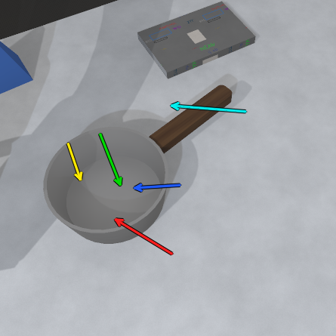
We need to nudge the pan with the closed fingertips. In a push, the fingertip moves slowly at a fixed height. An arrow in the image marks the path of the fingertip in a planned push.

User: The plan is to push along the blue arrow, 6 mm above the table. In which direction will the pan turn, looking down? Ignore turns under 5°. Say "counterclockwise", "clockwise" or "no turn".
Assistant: no turn
